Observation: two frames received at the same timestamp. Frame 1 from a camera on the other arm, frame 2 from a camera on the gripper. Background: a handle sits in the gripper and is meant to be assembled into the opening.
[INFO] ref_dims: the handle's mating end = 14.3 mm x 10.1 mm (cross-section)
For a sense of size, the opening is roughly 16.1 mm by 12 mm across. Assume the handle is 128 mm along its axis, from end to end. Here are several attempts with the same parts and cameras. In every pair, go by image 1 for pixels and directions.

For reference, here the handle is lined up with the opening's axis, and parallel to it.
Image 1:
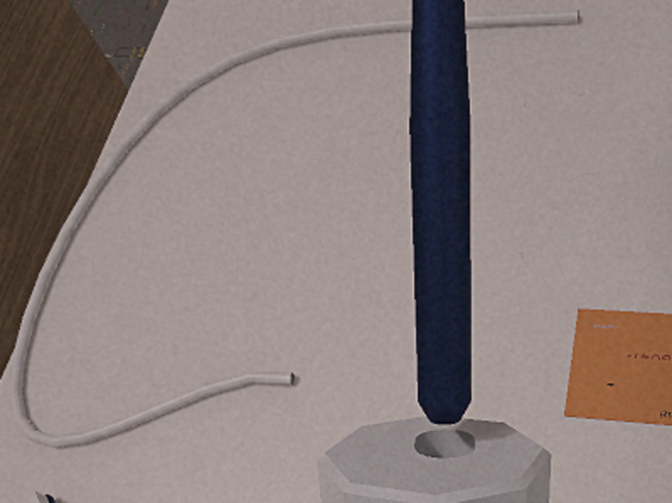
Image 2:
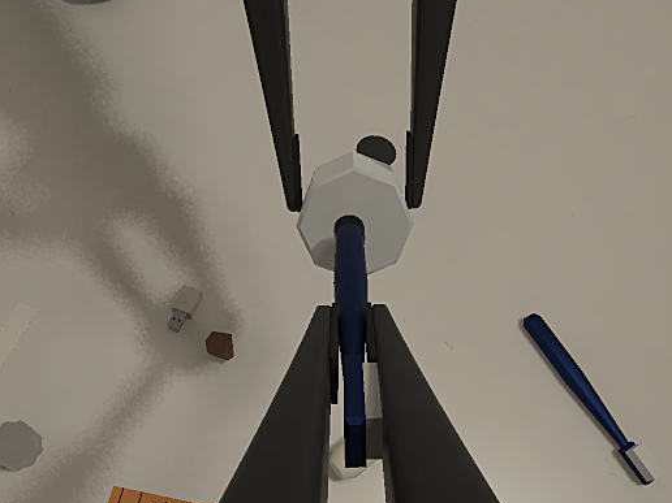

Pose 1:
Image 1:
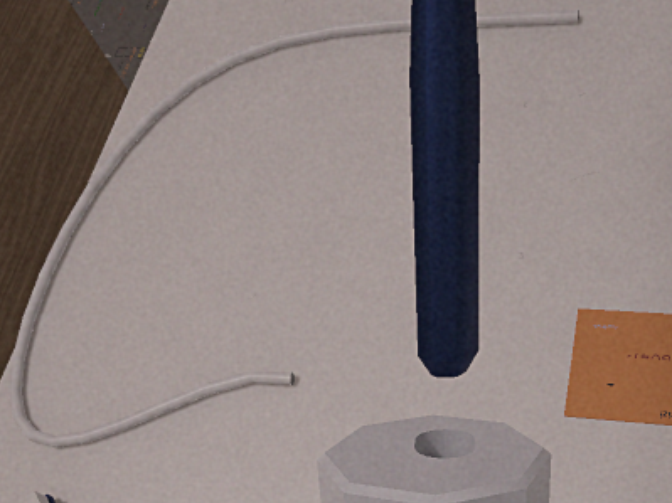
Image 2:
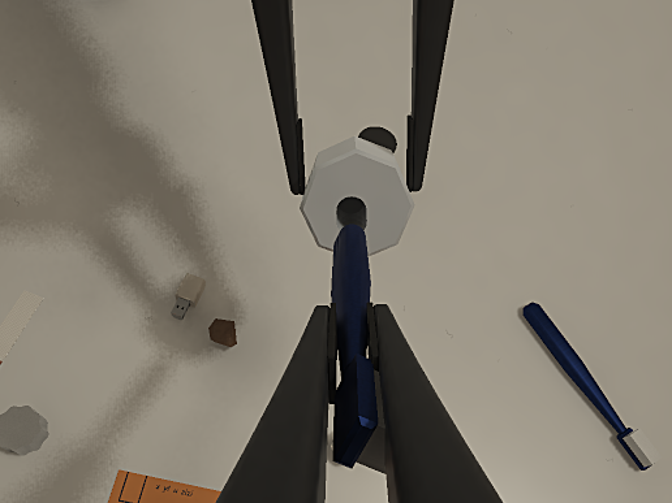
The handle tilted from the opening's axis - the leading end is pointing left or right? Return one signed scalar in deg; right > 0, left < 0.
0

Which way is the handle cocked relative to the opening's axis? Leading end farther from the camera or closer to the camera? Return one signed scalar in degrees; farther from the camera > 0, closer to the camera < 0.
0

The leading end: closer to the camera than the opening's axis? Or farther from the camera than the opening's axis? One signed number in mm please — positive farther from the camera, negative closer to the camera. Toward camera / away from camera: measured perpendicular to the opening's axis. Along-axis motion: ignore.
5.3

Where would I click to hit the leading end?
(448, 372)

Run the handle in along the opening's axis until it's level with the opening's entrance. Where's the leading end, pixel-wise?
(449, 433)

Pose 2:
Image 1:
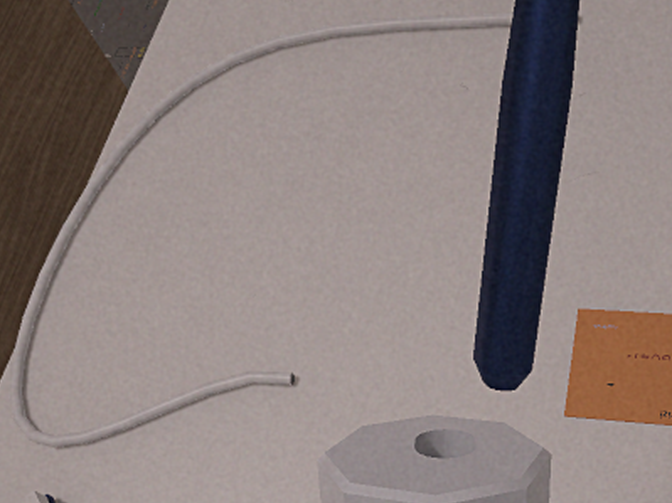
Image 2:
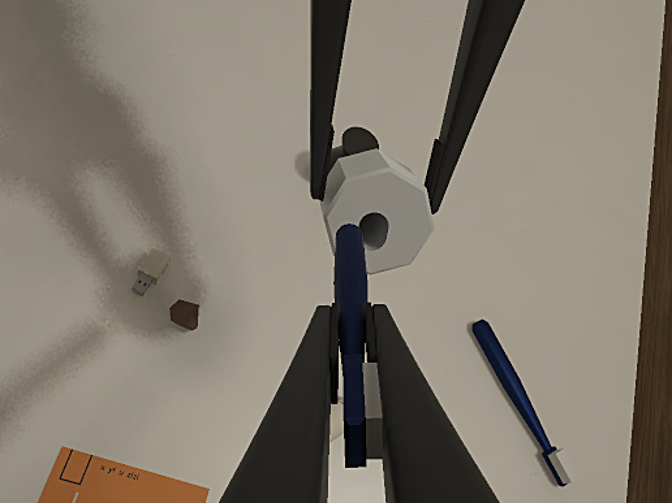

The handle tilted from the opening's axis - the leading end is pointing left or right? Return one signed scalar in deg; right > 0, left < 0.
-6

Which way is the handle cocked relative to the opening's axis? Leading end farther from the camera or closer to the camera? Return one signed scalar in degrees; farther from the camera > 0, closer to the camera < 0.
1

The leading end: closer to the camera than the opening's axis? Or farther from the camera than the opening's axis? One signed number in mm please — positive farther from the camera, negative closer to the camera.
0.8

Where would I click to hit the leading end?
(499, 383)

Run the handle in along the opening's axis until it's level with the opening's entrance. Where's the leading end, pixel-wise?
(499, 441)

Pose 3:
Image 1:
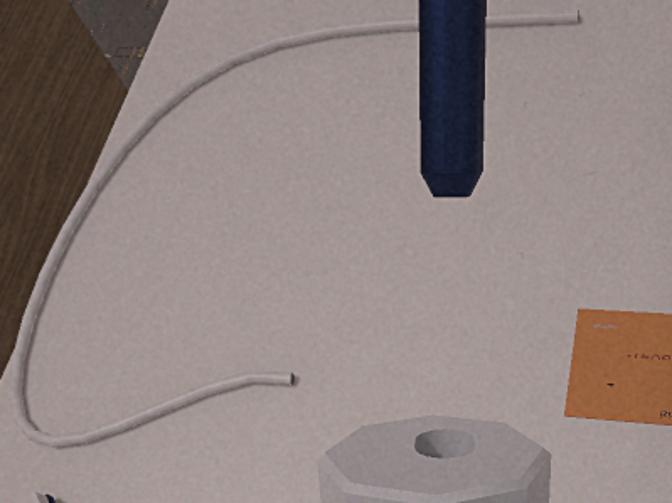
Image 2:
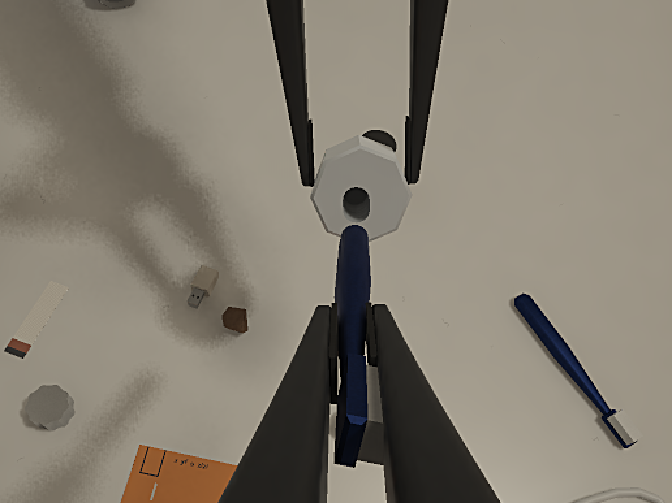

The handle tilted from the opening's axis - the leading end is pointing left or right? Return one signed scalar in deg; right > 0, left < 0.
-1

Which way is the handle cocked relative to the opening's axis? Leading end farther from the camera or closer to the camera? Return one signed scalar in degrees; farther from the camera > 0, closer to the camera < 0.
0

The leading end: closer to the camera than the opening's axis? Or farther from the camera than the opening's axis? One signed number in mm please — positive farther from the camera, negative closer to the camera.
2.9

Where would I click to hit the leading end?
(452, 196)

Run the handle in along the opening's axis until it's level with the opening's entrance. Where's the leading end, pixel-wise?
(454, 437)

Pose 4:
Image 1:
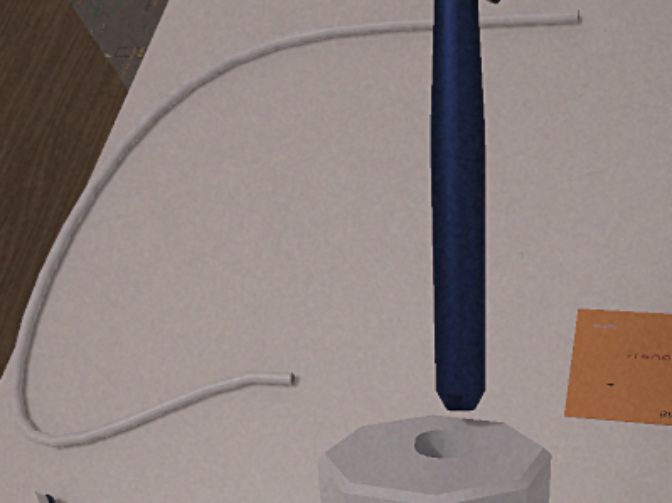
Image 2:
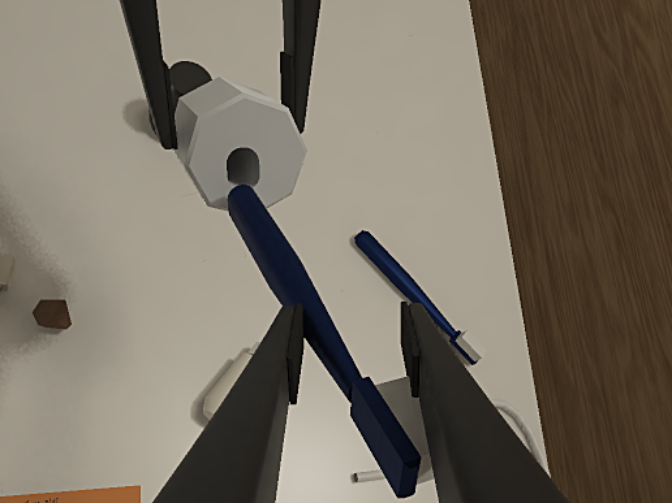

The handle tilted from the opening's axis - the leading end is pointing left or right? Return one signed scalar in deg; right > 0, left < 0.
0

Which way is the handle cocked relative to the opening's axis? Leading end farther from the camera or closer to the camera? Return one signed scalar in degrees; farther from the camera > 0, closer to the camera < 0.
-8

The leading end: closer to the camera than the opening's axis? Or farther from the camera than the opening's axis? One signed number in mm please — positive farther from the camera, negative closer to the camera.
9.0

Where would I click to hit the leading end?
(460, 407)

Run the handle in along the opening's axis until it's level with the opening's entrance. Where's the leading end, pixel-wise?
(460, 427)
